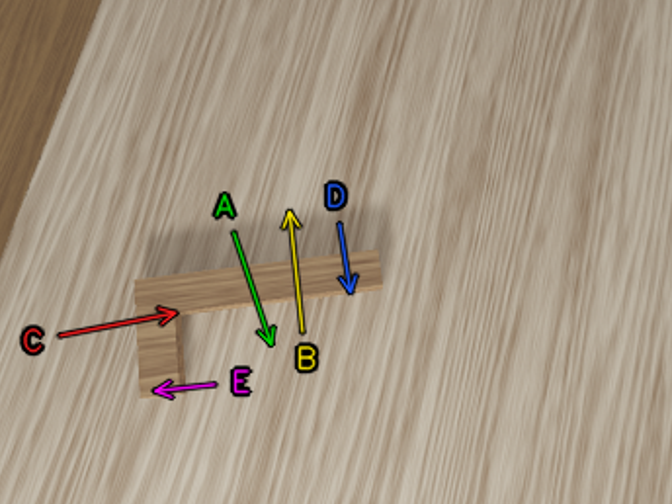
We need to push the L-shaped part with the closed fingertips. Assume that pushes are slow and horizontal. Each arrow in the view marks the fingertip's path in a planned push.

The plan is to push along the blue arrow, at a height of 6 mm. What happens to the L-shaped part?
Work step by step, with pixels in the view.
The push goes from (339, 223) to (350, 292).
In the view, it goes mostly down.
The center of mass is at (237, 301).
The push's line passes right of the center of mass.
Pushing down, right of the center of mass, turns it clockwise.
Answer: It slides, and turns clockwise by about 20° (seen from above).
